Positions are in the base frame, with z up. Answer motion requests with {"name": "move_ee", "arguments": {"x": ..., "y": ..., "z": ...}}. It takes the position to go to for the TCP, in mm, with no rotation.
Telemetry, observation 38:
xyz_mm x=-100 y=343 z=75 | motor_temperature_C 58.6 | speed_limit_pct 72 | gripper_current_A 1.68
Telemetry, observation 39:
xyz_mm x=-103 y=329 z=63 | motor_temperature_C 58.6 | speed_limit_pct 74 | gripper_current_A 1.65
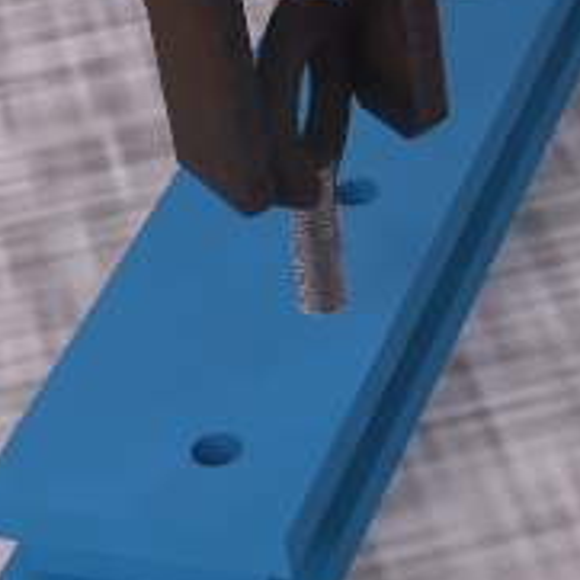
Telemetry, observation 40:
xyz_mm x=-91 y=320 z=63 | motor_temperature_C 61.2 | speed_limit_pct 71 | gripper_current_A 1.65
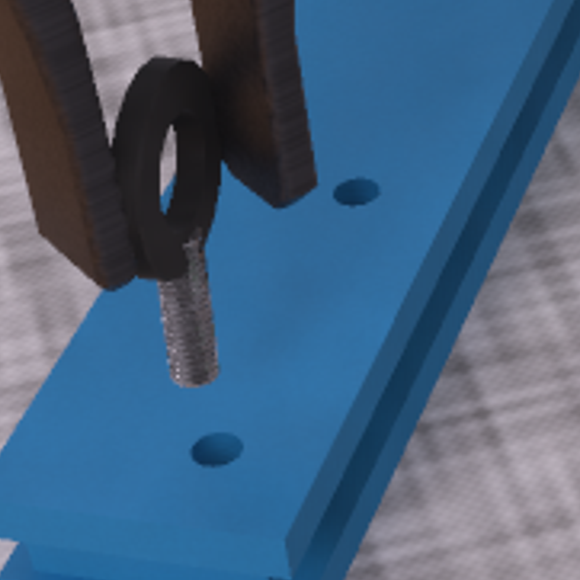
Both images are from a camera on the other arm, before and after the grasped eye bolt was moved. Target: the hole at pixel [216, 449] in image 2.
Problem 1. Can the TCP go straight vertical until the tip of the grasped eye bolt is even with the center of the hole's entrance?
{"name": "move_ee", "arguments": {"x": -91, "y": 320, "z": 54}}

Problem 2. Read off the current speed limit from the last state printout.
71%

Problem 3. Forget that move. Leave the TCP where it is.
{"name": "move_ee", "arguments": {"x": -91, "y": 320, "z": 63}}
